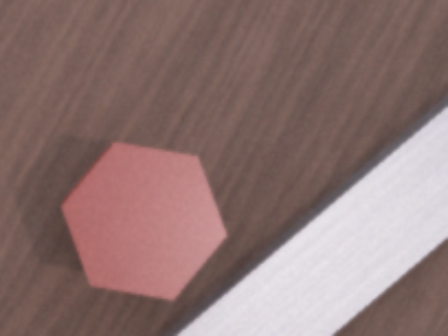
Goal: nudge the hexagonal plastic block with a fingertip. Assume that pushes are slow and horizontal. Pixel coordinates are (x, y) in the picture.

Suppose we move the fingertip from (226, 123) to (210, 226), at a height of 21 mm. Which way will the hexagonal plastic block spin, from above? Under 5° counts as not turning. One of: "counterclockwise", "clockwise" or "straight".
clockwise
